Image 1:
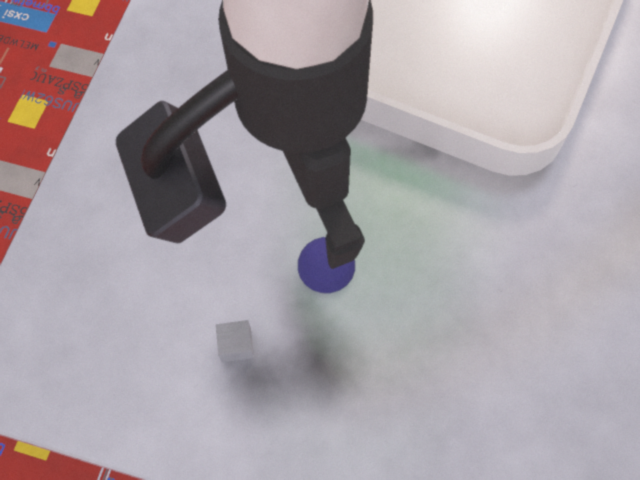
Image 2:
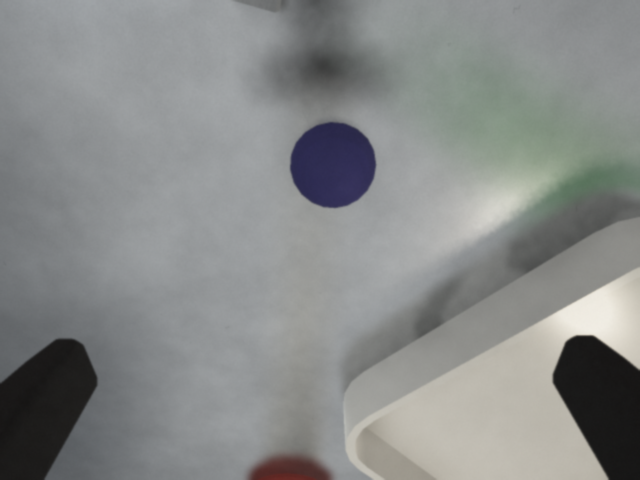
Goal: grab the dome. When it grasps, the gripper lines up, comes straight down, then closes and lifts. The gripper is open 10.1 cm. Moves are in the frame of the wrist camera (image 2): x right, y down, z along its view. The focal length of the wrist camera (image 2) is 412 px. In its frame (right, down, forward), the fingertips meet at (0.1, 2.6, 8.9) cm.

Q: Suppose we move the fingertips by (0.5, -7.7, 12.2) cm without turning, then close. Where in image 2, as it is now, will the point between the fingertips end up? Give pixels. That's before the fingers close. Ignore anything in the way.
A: (331, 139)

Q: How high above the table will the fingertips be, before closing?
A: 1.4 cm

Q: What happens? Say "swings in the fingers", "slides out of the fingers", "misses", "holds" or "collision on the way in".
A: slides out of the fingers

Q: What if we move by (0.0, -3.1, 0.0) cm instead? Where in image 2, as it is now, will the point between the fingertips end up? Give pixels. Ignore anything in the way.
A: (322, 216)

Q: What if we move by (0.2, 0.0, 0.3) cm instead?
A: (330, 357)

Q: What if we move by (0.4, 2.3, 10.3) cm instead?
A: (330, 346)

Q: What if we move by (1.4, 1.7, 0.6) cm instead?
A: (382, 428)
